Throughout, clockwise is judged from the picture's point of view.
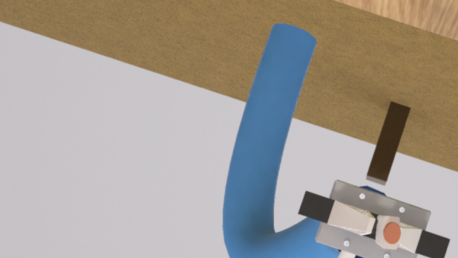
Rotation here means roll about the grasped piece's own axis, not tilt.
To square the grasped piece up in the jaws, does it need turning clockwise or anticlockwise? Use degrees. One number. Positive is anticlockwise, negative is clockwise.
-14

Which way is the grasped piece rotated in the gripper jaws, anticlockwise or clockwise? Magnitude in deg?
14° anticlockwise

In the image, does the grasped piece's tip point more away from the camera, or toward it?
toward
